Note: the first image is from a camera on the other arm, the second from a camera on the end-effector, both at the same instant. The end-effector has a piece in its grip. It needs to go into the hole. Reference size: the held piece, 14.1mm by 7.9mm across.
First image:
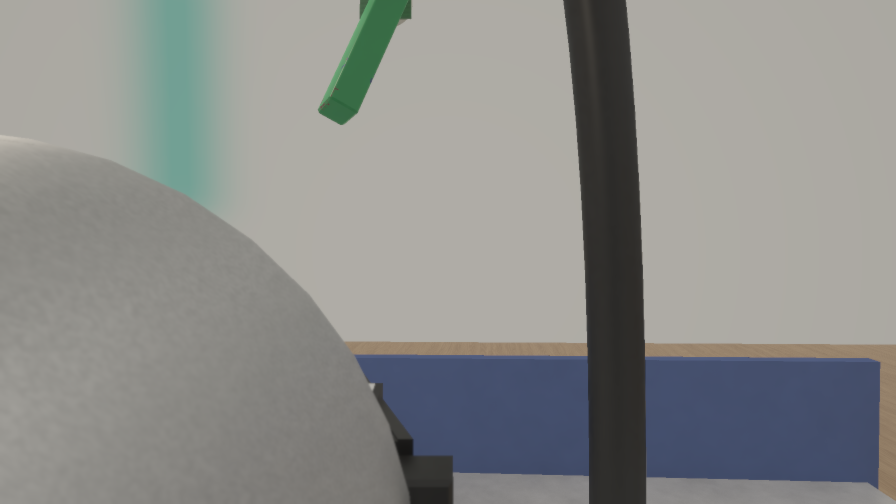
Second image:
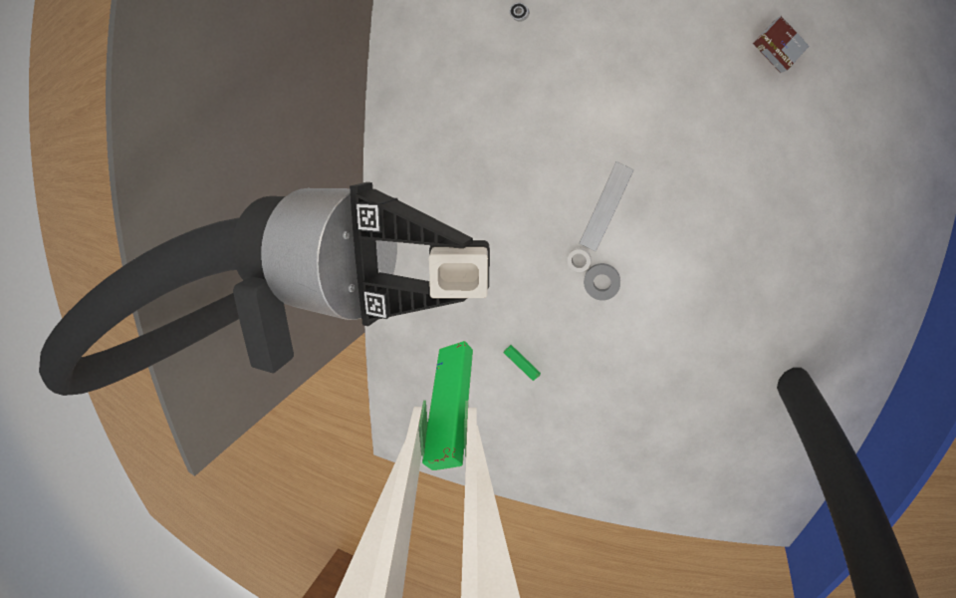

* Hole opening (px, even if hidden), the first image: (252, 295)
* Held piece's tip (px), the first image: (336, 112)
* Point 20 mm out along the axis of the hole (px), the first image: (260, 214)
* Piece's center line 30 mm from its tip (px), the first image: (380, 16)
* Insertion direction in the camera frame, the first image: [0.00, 0.96, -0.28]
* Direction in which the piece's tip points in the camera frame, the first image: [-0.35, 0.91, -0.21]
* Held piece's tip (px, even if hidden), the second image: (456, 349)
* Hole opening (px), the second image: (458, 277)
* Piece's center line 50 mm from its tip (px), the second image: (443, 450)
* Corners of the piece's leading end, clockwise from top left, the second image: (439, 348), (464, 340), (472, 349), (447, 357)
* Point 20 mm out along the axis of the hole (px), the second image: (456, 291)
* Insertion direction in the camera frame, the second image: [0.00, -0.39, 0.92]
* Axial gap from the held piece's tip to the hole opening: 48.1 mm
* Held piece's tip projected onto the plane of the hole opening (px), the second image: (460, 305)
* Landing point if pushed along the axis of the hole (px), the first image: (324, 296)
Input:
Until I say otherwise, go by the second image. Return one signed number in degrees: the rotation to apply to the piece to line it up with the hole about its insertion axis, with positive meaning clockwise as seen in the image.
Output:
29
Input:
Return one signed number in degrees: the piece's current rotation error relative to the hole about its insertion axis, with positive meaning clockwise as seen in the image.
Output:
-29
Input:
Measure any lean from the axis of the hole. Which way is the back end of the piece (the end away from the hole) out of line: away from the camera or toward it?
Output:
Away from the camera
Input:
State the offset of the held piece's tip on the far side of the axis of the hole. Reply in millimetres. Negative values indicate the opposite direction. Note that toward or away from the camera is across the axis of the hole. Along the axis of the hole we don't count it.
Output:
16.3
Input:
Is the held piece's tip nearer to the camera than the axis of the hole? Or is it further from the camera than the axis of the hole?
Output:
Further
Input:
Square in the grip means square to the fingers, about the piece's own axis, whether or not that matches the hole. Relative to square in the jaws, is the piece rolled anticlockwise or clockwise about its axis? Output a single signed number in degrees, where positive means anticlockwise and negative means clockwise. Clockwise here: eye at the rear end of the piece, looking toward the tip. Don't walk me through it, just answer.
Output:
30
